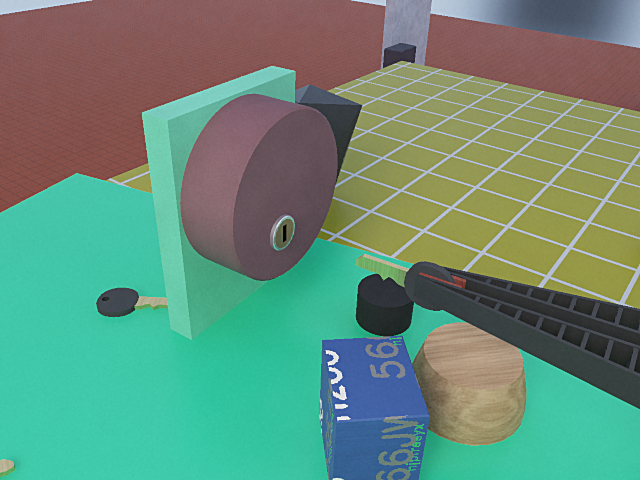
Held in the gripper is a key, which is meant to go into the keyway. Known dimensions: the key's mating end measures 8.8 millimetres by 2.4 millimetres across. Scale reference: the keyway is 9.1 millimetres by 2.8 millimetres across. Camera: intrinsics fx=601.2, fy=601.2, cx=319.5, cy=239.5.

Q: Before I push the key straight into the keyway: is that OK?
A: Yes. It's lined up and straight, so guide it straight in.
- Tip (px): (357, 261)
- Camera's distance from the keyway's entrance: 28.8 cm
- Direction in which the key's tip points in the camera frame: [-0.85, -0.29, 0.43]
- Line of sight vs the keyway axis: 59°
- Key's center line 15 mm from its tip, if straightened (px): (386, 272)
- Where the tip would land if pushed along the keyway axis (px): (284, 233)
